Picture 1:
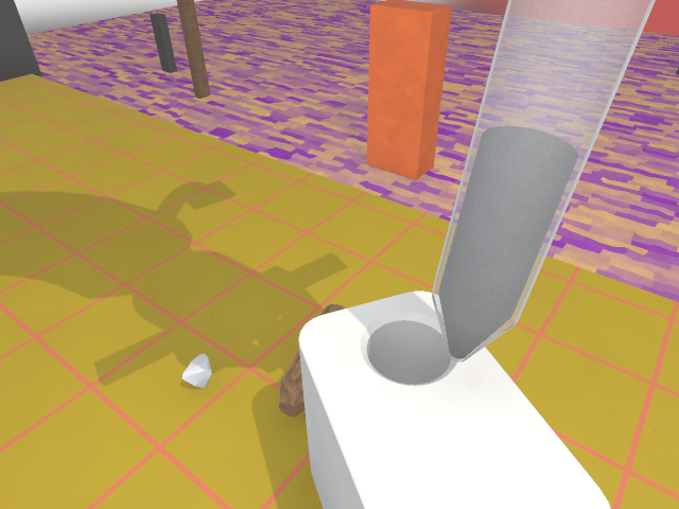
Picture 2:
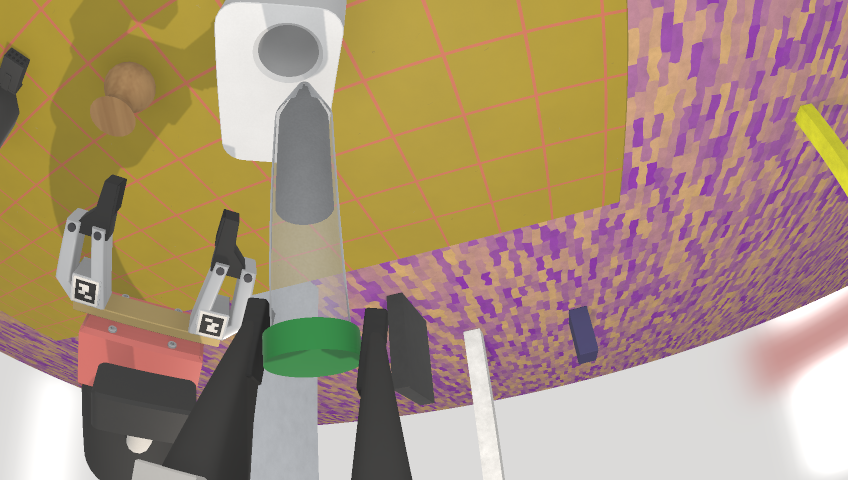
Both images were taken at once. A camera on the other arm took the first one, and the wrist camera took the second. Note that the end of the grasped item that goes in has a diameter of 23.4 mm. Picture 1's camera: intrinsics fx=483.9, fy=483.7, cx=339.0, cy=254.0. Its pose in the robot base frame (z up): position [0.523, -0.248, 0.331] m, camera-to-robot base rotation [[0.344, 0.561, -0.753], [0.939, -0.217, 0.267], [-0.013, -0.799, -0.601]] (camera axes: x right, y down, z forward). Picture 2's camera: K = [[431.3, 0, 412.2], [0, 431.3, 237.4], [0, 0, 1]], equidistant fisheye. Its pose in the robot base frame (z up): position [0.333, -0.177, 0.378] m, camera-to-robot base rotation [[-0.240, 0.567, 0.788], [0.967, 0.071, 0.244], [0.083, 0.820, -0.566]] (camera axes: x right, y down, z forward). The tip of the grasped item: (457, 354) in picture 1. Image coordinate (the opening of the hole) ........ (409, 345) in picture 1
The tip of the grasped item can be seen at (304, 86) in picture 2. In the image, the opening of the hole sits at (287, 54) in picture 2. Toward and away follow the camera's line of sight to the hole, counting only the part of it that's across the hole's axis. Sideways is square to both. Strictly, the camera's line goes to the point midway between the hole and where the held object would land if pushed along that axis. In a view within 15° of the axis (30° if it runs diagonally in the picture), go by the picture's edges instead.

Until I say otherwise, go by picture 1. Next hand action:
Swing the grasped item's rear end 5° left, pivoting on its leading end. Move the grasped item 14.4 mm left and 5.1 mm farther from the camera. Then push it straight in.

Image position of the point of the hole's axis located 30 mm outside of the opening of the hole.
(417, 271)

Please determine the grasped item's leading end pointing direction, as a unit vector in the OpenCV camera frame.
[-0.08, 0.80, 0.60]

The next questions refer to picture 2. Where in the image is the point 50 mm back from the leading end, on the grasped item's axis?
(304, 172)

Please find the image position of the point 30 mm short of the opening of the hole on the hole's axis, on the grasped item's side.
(277, 95)

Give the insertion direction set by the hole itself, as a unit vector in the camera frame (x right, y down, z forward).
[-0.08, -0.82, 0.57]

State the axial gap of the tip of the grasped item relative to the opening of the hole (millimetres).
5.7 mm

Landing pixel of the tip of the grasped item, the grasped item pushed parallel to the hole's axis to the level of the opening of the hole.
(305, 79)

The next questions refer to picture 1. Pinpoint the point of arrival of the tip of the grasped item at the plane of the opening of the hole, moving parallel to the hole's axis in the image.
(454, 367)
